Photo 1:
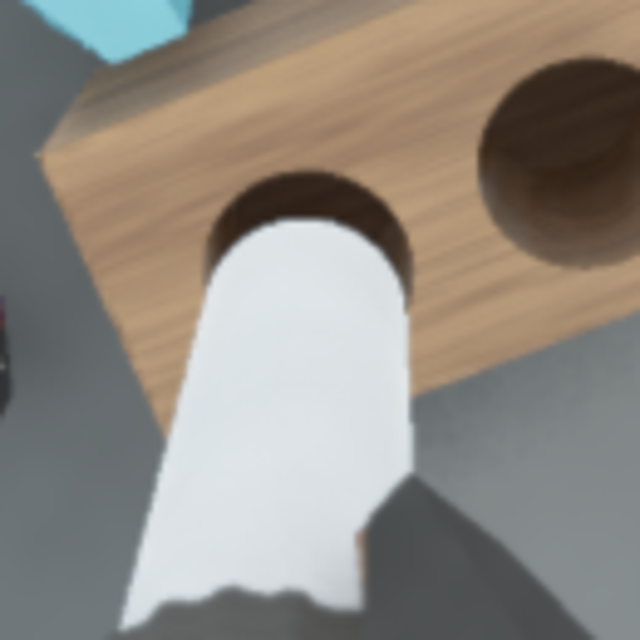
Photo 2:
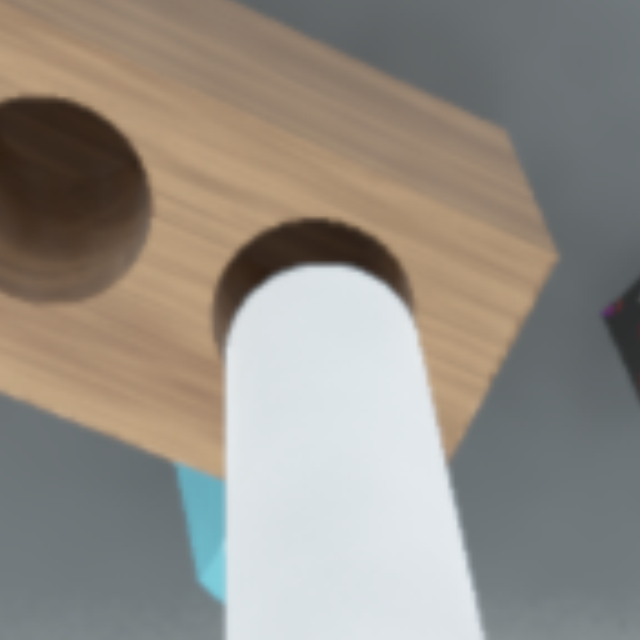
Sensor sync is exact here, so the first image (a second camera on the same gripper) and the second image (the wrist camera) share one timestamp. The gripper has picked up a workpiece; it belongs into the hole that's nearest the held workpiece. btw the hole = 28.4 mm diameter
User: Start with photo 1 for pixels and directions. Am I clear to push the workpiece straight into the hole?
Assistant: Yes. It's lined up and straight, so guide it straight in.
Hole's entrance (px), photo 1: x=307, y=273
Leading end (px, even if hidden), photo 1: x=304, y=314
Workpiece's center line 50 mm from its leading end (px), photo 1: x=289, y=456
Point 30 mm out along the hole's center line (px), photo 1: x=300, y=343
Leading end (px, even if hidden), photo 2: x=322, y=355
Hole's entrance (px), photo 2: x=313, y=318
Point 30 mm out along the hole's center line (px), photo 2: x=322, y=404
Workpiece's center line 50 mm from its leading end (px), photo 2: x=340, y=527
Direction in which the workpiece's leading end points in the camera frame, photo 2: [-0.06, -0.53, 0.84]
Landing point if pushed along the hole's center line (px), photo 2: x=318, y=313
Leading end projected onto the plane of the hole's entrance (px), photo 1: x=308, y=280
